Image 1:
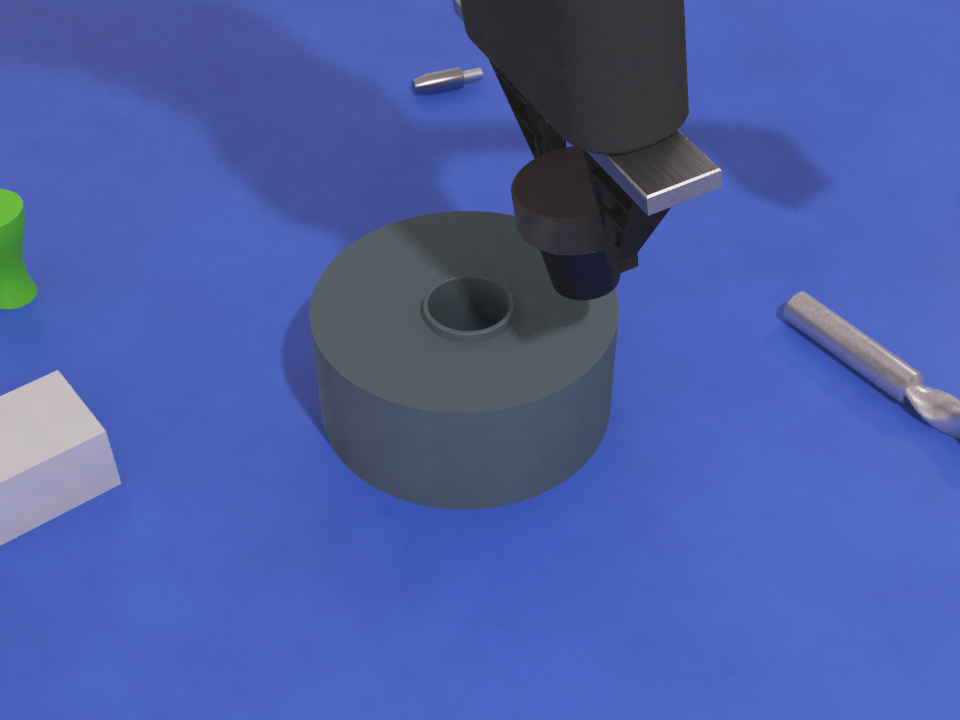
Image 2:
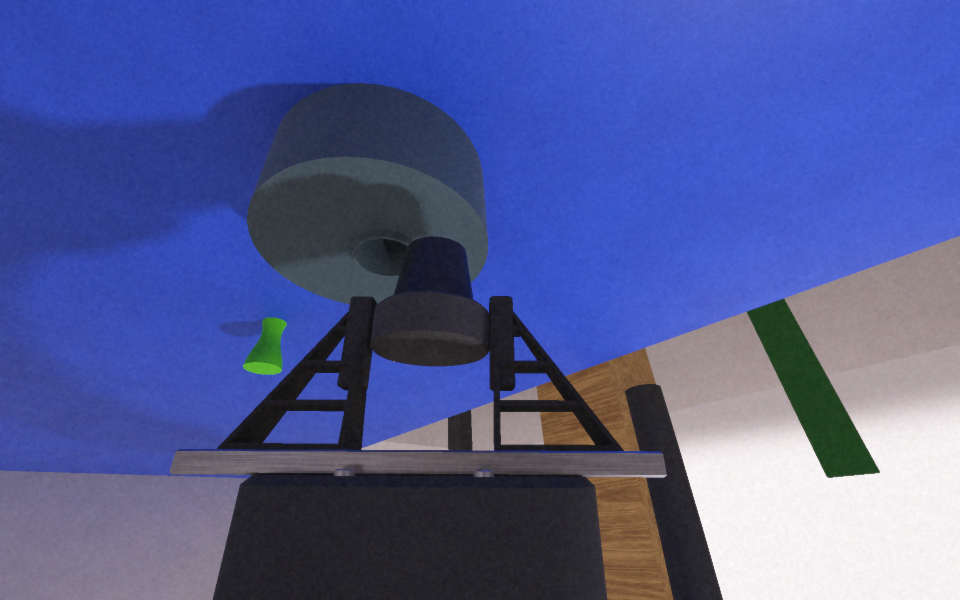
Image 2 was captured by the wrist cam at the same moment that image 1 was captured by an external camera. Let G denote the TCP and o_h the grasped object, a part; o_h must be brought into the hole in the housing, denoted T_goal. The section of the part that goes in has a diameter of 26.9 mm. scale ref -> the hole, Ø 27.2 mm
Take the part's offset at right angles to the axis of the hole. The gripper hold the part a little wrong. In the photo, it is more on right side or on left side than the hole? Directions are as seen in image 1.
Right side
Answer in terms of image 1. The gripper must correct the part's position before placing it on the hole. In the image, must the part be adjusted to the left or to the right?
To the left
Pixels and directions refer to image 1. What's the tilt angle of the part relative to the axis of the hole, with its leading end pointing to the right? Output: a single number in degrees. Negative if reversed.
+8
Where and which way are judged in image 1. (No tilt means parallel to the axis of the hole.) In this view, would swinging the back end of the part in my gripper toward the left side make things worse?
Yes
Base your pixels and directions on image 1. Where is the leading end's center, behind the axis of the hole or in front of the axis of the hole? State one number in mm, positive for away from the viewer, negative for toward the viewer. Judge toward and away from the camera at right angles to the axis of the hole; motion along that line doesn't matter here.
-11.5
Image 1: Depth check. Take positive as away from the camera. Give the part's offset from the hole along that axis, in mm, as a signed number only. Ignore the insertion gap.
-11.5
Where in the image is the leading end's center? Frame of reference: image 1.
(585, 278)
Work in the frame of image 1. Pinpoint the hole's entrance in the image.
(468, 303)
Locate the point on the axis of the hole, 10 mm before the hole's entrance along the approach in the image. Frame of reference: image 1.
(468, 280)
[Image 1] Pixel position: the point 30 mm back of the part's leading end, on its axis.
(576, 199)
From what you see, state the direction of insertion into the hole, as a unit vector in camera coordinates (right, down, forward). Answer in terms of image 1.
[0.01, 0.73, 0.68]
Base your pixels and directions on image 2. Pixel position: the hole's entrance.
(386, 258)
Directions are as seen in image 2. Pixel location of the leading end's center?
(436, 253)
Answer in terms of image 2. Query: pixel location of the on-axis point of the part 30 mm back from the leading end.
(431, 332)
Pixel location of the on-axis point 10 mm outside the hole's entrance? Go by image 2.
(384, 276)
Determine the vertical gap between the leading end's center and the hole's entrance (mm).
21.2 mm
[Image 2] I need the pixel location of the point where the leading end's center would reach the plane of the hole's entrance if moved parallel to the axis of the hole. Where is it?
(437, 209)
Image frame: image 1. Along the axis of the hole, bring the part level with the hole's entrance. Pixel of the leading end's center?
(582, 329)
